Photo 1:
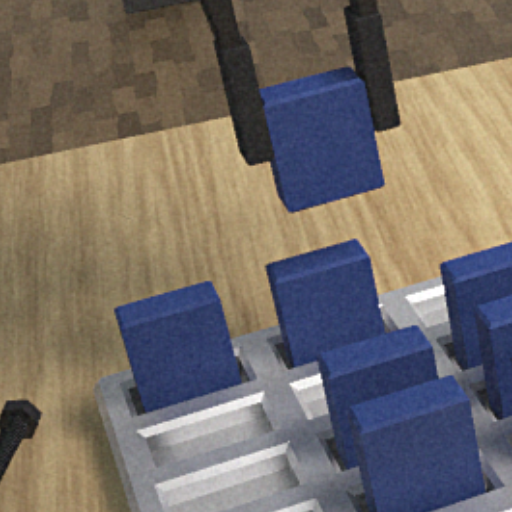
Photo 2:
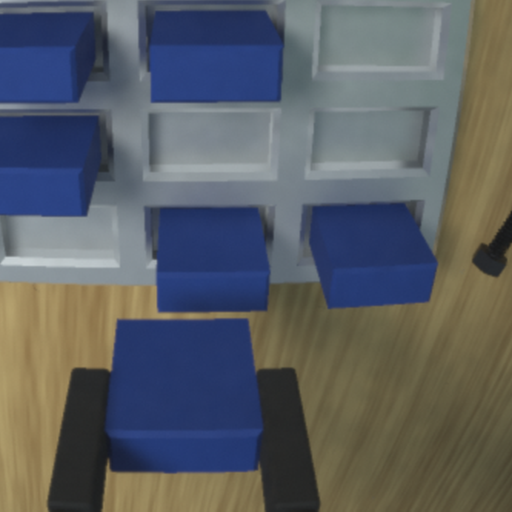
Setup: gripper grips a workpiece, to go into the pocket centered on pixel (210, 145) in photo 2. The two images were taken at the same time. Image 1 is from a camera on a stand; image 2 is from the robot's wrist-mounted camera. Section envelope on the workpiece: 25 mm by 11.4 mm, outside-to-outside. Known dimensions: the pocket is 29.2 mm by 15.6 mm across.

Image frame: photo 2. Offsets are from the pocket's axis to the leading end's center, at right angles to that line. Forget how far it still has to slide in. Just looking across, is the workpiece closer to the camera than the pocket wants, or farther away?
farther away
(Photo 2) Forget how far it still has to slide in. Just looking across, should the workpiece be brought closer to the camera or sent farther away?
closer
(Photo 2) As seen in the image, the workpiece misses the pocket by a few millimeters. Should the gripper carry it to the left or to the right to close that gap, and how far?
To the right, 7.4 mm
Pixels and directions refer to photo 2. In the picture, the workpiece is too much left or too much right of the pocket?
Too much left
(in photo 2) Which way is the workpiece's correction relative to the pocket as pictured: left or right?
Right
